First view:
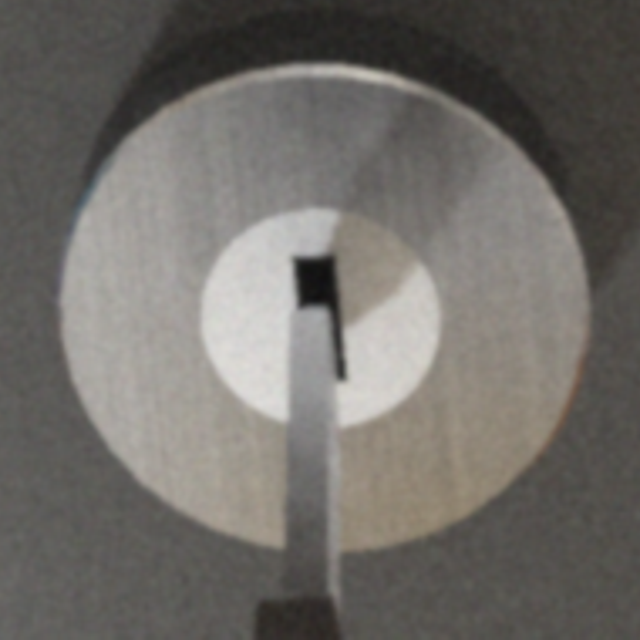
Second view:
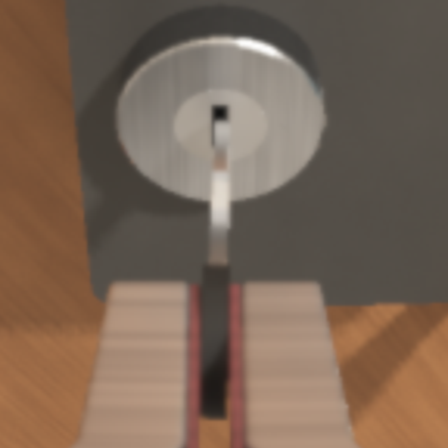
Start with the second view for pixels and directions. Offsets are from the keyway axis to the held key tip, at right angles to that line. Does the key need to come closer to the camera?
No.
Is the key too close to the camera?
Yes.
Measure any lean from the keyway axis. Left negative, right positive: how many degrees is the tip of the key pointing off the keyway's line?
2°
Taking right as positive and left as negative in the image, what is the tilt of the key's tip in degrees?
2°
